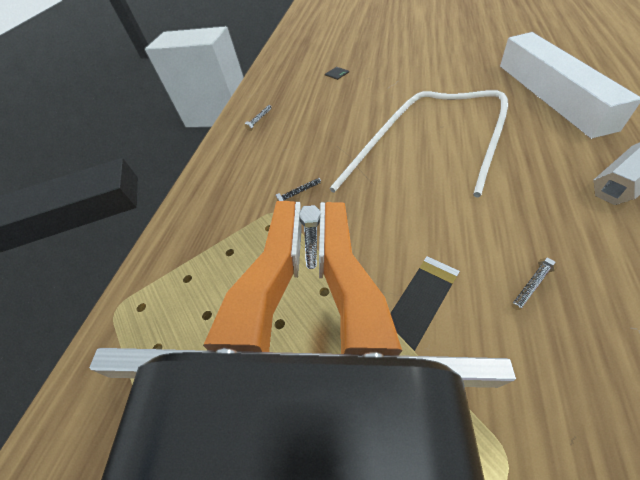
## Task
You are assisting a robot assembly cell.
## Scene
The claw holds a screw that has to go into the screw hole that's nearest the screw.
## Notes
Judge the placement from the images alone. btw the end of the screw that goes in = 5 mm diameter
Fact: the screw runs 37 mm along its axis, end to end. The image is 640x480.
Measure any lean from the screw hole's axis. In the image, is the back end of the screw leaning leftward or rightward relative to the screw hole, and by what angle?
Rightward, 7.6°

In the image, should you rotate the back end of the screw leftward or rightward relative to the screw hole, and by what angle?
Leftward, 7.6°

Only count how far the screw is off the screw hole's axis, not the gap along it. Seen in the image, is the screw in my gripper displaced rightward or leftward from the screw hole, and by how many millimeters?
Leftward, 3 mm

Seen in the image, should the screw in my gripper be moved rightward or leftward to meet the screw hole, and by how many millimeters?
Rightward, 3 mm

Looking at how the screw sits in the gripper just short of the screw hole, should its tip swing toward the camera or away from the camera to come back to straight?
Its tip should swing 4.7° toward the camera.
